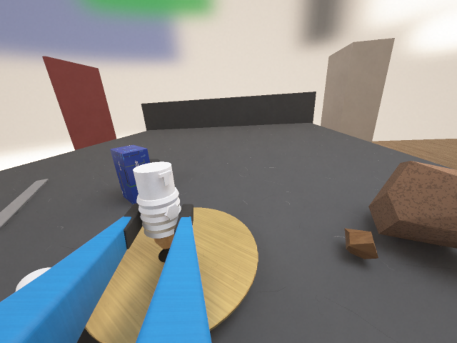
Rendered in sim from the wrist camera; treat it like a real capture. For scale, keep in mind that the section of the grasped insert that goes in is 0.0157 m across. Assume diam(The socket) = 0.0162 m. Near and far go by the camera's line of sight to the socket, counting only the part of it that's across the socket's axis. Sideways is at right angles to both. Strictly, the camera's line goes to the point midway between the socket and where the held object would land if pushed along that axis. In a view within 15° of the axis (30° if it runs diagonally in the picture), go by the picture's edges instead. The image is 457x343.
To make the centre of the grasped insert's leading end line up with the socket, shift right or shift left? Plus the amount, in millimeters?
0 mm
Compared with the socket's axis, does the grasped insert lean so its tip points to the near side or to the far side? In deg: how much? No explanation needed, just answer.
1 degree to the near side
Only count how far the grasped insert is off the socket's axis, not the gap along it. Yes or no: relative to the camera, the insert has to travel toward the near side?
Yes
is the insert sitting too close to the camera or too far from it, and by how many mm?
too far from the camera, 3 mm
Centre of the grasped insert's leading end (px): (167, 244)
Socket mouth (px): (170, 253)
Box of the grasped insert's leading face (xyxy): [160, 239, 174, 248]
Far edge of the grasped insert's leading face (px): (166, 240)
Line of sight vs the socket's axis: 49 degrees
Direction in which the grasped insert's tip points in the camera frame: [0.06, 0.94, 0.32]
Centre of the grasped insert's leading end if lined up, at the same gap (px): (168, 246)
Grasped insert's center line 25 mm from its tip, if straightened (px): (161, 213)
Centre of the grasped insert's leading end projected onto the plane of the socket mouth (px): (169, 251)
